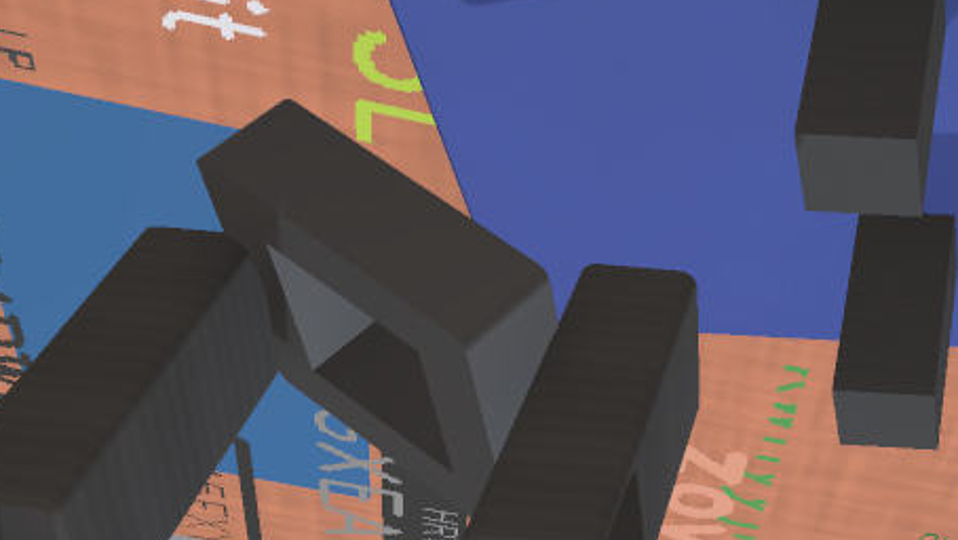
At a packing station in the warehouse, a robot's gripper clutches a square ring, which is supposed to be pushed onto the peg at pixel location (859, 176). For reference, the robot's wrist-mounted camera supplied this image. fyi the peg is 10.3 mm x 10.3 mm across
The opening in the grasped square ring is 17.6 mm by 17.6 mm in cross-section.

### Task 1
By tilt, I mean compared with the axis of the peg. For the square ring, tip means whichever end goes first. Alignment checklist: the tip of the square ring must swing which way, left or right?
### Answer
left
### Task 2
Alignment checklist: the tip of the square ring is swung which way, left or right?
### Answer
right
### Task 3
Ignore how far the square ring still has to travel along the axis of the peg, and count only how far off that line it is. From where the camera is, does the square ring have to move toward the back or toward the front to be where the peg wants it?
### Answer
front
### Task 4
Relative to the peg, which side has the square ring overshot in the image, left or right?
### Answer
Left
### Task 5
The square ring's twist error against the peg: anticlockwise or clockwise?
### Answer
The twist error is clockwise.
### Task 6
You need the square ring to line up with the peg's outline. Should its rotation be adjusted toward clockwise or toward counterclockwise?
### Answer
It should be adjusted toward counterclockwise.
